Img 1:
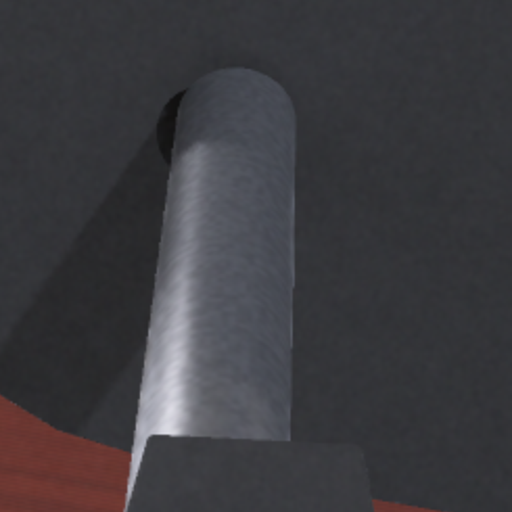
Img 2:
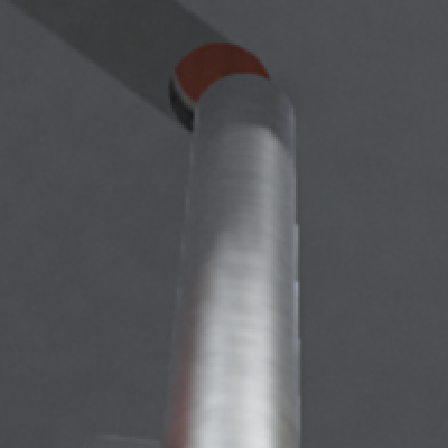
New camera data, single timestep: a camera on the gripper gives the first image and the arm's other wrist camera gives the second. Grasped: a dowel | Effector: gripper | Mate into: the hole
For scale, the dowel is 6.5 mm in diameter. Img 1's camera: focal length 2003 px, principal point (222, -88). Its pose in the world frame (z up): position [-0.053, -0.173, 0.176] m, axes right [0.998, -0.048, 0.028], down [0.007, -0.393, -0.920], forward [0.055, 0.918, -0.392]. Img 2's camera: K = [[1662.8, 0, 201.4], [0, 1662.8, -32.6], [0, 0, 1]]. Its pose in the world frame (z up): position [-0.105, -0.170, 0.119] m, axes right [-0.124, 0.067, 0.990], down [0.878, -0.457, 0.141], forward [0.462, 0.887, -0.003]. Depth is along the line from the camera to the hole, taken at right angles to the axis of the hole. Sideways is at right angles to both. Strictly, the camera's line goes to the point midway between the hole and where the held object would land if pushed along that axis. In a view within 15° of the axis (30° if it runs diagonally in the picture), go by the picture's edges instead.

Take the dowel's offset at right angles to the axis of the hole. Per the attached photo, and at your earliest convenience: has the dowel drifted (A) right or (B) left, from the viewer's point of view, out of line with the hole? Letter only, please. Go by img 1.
A

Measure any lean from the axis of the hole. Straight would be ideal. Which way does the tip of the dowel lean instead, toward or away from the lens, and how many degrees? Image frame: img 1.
Away from the lens, 4.8°

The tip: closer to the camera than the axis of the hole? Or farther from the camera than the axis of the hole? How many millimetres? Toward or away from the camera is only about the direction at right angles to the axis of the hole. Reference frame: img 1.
Closer, 2 mm

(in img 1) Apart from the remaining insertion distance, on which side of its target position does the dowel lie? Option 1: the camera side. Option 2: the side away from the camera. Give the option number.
1
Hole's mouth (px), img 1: (215, 139)
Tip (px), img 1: (236, 120)
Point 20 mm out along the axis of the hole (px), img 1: (113, 344)
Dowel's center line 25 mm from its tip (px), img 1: (215, 396)
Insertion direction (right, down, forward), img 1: [0.23, -0.37, 0.90]
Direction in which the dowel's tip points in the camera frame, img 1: [0.04, -0.38, 0.93]
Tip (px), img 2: (244, 118)
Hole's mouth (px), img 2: (220, 92)
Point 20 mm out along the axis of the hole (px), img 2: (213, 191)
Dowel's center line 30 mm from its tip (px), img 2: (232, 403)
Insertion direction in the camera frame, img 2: [0.03, -0.19, 0.98]
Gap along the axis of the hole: 1 mm
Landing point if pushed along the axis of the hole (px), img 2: (244, 115)
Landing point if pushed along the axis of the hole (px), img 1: (239, 114)

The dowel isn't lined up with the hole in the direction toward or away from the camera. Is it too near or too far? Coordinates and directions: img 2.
Too far

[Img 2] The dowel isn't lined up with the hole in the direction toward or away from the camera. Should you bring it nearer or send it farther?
Nearer
